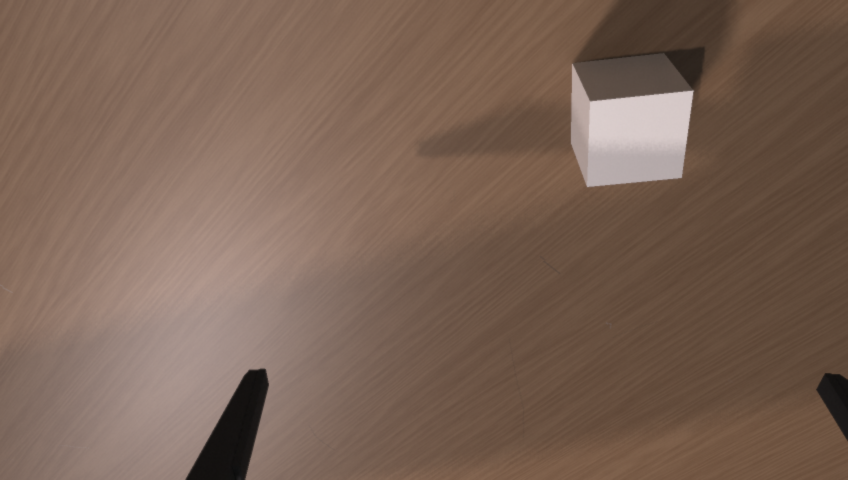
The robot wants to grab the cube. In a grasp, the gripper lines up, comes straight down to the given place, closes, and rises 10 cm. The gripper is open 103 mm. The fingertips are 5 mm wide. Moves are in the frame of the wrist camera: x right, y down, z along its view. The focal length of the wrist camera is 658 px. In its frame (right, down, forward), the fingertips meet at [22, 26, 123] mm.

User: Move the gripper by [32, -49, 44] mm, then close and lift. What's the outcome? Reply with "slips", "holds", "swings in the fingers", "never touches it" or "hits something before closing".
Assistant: holds

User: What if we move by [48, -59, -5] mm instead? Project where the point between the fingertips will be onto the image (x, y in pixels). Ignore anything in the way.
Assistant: [817, 55]

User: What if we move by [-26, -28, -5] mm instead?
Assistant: [403, 225]

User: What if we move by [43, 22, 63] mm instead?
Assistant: [656, 409]

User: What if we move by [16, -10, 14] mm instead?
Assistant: [609, 317]

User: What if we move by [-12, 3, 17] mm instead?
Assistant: [472, 377]

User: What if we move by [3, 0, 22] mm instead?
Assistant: [539, 358]

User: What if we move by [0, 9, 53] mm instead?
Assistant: [507, 370]
